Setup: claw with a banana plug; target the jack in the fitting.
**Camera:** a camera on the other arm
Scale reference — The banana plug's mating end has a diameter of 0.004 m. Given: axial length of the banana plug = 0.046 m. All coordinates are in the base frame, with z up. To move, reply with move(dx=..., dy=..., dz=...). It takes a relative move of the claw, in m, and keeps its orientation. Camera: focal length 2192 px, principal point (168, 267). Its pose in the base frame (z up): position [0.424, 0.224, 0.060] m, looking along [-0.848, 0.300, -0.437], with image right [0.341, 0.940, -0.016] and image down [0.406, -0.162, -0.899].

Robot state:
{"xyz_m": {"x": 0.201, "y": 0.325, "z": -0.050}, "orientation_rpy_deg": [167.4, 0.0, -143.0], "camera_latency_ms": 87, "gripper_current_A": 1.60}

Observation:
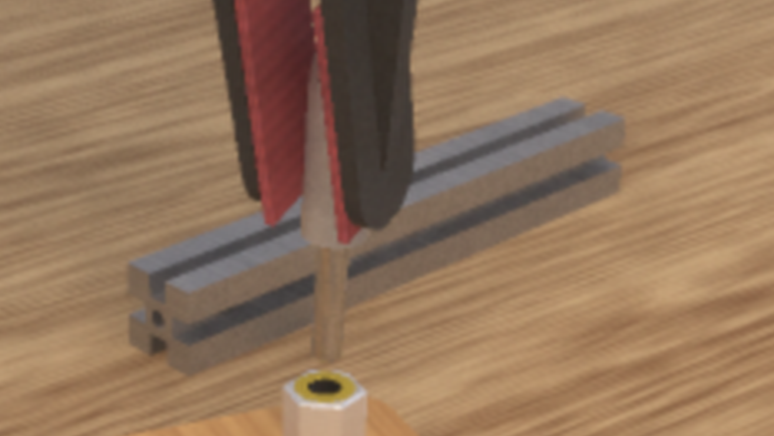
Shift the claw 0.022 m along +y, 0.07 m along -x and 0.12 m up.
move(dx=-0.070, dy=0.022, dz=0.120)
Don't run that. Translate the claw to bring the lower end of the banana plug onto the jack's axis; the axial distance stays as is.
move(dx=0.003, dy=-0.001, dz=0.000)
